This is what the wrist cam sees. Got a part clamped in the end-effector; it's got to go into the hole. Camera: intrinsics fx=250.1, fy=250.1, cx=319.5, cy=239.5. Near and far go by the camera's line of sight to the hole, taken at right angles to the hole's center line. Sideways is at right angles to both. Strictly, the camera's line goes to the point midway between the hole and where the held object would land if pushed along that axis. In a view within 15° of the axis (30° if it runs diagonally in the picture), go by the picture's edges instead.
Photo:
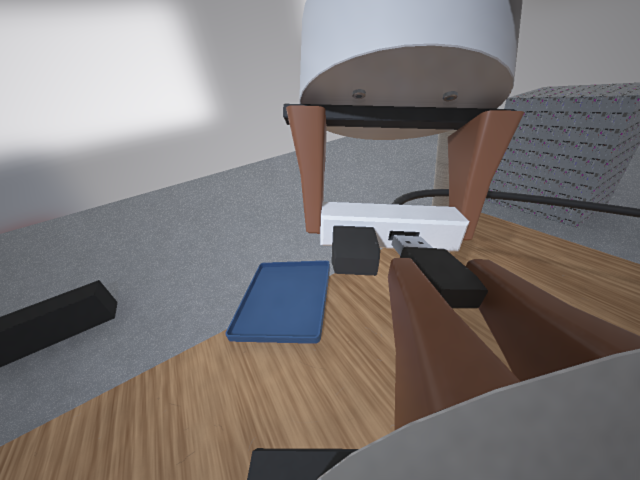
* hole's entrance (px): (403, 236)
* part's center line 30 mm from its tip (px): (451, 288)
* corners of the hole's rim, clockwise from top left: (389, 230), (420, 231), (417, 241), (387, 240)
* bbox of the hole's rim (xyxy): [387, 230, 420, 241]
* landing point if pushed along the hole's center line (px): (404, 236)
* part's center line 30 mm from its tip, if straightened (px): (429, 292)
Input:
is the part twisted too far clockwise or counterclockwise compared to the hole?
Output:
clockwise
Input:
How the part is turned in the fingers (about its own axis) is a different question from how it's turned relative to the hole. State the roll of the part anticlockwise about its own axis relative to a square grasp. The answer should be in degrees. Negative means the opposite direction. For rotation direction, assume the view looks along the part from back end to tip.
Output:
-7
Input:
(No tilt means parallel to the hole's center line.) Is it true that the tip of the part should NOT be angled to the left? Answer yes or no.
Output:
yes
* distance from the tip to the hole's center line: 0.01 cm
